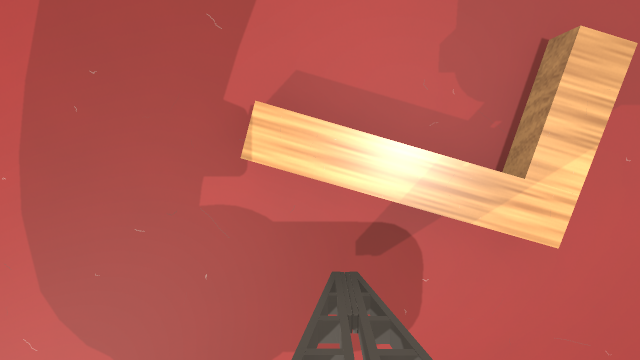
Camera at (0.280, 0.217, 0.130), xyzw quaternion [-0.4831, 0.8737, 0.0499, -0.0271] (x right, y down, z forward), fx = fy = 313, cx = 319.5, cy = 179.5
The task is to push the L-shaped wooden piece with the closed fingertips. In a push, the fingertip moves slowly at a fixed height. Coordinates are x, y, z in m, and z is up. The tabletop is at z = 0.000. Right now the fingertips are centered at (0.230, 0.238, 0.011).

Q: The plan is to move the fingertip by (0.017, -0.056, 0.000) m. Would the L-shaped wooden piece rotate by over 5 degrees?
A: No.

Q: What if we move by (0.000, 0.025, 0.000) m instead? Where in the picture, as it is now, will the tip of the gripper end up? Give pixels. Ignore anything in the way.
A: (291, 310)
